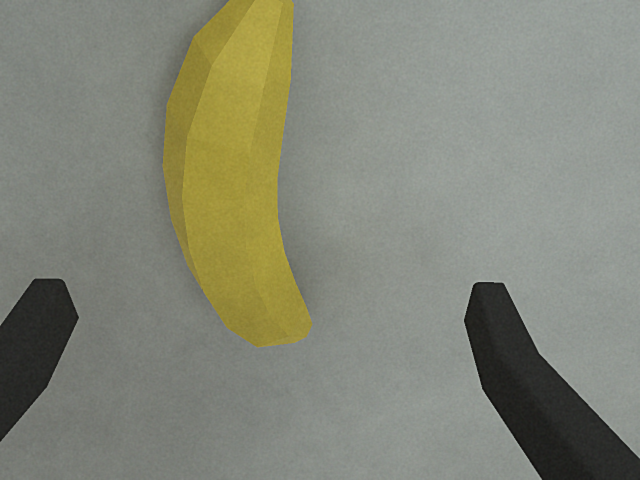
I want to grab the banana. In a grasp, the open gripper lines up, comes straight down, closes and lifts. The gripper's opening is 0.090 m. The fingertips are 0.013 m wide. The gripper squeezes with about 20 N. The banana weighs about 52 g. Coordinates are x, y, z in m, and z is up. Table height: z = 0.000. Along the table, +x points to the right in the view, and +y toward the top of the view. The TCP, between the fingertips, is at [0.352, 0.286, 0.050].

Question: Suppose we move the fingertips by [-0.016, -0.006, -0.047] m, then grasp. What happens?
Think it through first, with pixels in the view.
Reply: Open fingertips: [77, 199] and [378, 202]
Their height above the table: 0.003 m
Way in: clear.
The fingers overlap it by 0.023 m from their tips.
Width at the pads: 0.030 m
Once gripped, the pads press on it head-on.
Weight: about 52 g
Center of mass: [239, 215], 0.004 m horizontally from the middle of where it's gripped
The pads can hold that.
Answer: It's held firmly, and lifts cleanly.

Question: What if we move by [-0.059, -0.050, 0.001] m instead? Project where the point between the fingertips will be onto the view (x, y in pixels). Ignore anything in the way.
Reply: [72, 426]

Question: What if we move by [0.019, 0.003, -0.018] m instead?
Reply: [349, 240]

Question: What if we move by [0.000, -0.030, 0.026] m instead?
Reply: [269, 477]
